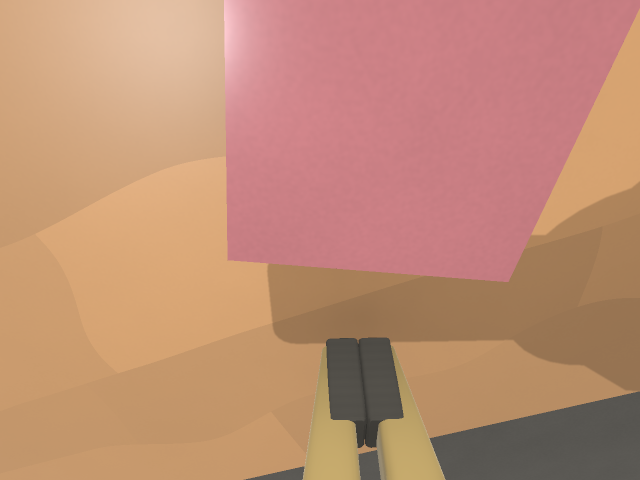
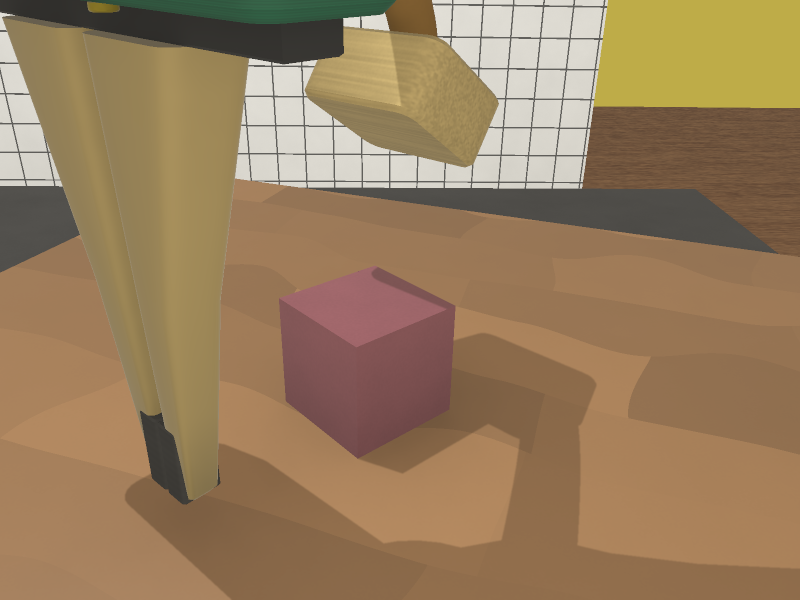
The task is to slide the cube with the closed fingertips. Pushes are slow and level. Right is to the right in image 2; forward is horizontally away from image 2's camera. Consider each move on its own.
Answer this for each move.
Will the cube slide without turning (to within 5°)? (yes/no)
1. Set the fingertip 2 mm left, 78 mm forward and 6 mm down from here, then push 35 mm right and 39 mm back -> no
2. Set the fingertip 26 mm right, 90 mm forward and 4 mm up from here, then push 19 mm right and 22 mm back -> no
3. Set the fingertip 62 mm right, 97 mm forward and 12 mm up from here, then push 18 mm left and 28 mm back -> no
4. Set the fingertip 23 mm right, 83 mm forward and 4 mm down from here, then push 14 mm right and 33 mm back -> no
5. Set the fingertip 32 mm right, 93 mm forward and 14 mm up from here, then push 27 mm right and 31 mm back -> no
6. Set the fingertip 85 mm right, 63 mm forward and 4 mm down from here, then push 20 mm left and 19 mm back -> no
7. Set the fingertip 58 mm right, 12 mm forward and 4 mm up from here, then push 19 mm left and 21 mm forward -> no
